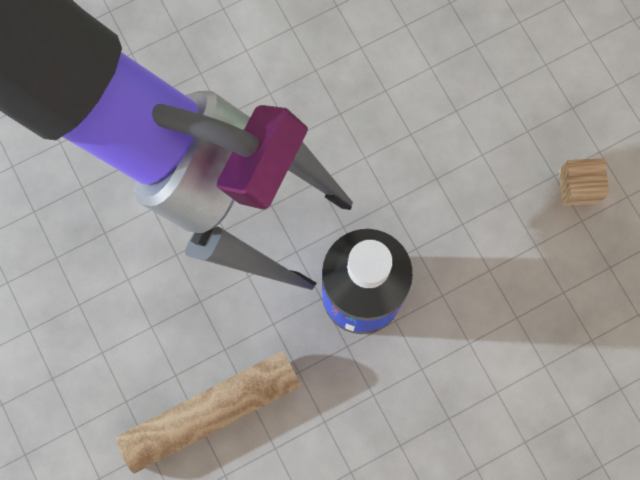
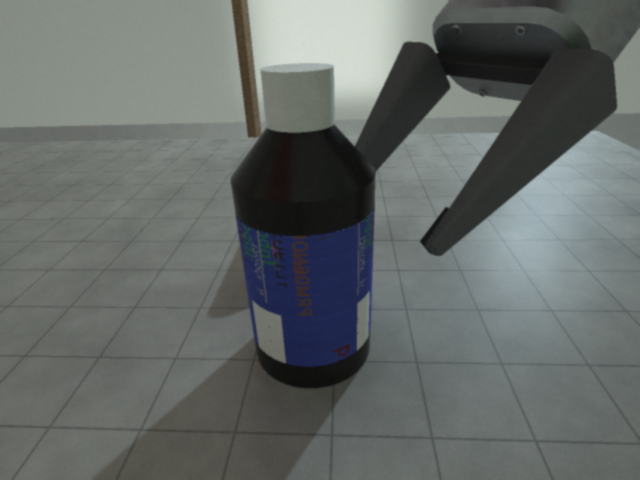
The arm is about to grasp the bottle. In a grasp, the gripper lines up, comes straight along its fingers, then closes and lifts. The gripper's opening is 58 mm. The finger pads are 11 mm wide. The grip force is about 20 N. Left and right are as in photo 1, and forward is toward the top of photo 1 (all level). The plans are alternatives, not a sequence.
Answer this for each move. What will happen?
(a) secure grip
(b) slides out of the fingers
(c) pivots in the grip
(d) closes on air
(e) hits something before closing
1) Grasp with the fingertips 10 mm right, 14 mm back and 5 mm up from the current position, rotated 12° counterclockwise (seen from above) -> e
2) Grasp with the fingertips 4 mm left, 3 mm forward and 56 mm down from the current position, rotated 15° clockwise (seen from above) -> d
